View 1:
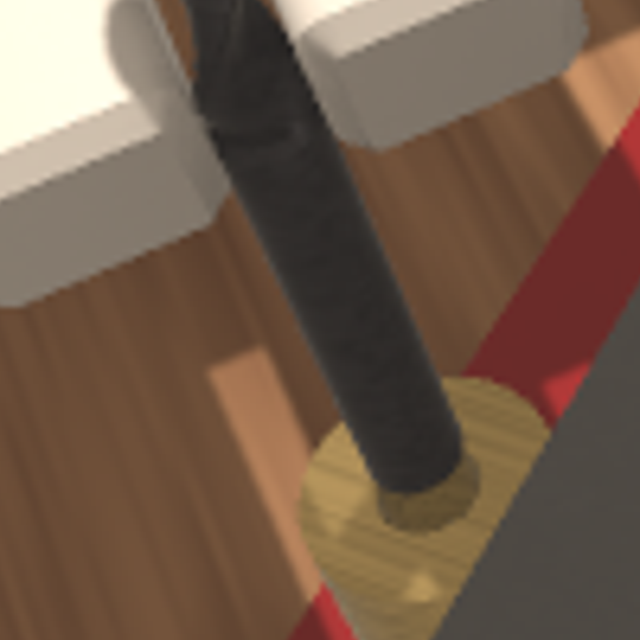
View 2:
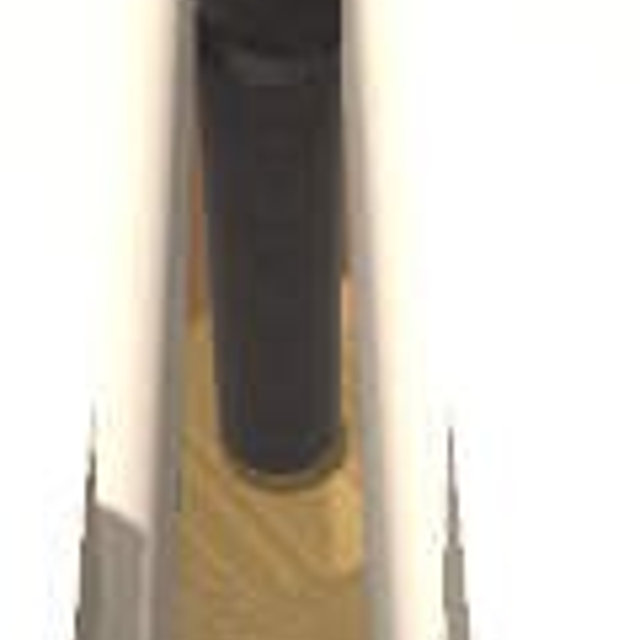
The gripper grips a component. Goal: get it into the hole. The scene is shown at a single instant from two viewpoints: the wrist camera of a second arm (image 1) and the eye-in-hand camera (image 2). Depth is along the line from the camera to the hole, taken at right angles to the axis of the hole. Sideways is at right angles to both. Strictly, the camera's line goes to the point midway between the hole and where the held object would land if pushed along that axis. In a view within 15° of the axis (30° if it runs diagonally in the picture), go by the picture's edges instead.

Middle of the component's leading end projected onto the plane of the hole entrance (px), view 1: (427, 476)
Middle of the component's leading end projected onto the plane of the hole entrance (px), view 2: (278, 447)
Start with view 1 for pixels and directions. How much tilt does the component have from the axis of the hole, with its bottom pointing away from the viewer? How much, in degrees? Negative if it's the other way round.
-1
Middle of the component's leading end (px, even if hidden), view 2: (278, 425)
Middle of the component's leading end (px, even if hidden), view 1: (418, 457)
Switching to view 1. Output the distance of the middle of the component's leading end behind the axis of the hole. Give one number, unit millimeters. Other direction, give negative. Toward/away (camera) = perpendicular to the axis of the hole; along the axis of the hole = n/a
0.6
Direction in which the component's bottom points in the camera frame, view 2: [0.05, 0.65, 0.76]
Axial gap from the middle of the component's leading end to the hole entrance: 1.9 mm
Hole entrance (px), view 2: (282, 435)
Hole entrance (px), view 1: (427, 486)
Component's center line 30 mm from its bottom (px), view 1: (251, 90)
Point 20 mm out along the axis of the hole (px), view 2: (280, 166)
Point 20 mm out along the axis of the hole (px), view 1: (321, 264)
